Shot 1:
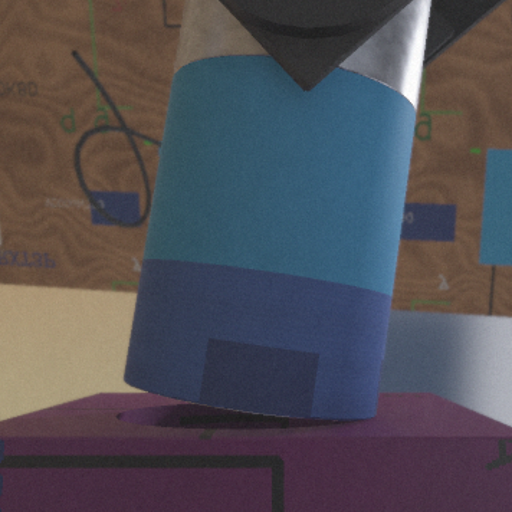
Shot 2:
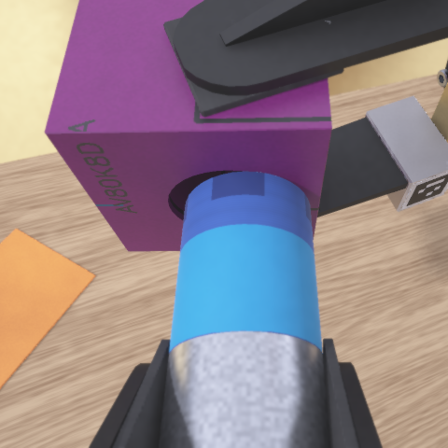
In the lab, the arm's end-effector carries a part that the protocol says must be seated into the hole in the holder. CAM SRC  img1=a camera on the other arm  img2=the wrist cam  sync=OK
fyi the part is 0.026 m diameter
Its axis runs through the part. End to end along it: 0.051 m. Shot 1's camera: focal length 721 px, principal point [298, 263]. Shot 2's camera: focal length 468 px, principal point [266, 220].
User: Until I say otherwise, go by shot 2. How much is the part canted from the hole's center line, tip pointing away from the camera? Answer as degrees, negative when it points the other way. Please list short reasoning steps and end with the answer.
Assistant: Tip at [248, 211]
30 mm back along its center line: [246, 351]
If it were straight, that would be at [245, 358]
The difference has a component of 5.0 px closer to the camera
At about 1.16 px/mm, that's 5.0 / 1.16 = 4.3 mm
Its back end leans asin(4.3 / 30) = 8° that way, so its tip points farther from the camera
Answer: 8

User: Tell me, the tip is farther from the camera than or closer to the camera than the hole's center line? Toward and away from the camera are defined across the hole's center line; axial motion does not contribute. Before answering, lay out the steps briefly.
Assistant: Shot 2: tip at [248, 211], hole at [232, 205]
Shot 1: tip at [250, 398], hole at [245, 413]
Let g be the gap along the axis, d the offset away from shot 2's camera, and s the offset to the right in shot 2
s ≈ 3.2 mm
In shot 2 it looks 1.1 mm out along the axis: 0.87 g + 0.49 d - 0.01 s = 1.1
In shot 1 it looks 0.5 mm across the axis (right is positive): -0.99 d - 0.15 s = 0.5
Solving: g = 1.9 mm, d = -1.0 mm
Answer: closer

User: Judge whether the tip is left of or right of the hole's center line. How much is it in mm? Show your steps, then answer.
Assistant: Tip at [248, 211], hole at [232, 205]
Gap along the axis ≈ 1.8 mm
Pushed straight in, it lands at [248, 203]
Its miss has a component of 15.2 px right
Scale that way ≈ 4.74 px/mm
Offset = 15.2 / 4.74 = 3.2 mm
Answer: 3.2 mm right

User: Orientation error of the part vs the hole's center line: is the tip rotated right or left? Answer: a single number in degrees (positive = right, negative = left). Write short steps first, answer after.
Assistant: Tip at [248, 211]
30 mm back along its center line: [246, 351]
If it were straight, that would be at [245, 358]
The difference has a component of 0.1 px left
At about 5.7 px/mm, that's 0.1 / 5.7 = 0.0 mm
Its back end leans asin(0.0 / 30) = 0° that way
Answer: 0
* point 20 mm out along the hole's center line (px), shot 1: [246, 228]
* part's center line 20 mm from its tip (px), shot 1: [278, 208]
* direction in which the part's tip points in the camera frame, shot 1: [-0.14, 0.99, -0.09]
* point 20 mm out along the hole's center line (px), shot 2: [230, 296]
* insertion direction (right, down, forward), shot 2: [-0.01, -0.89, 0.46]
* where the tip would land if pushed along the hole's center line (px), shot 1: [250, 416]

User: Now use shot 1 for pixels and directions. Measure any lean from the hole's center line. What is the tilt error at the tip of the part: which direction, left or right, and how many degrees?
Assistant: Left, 8°
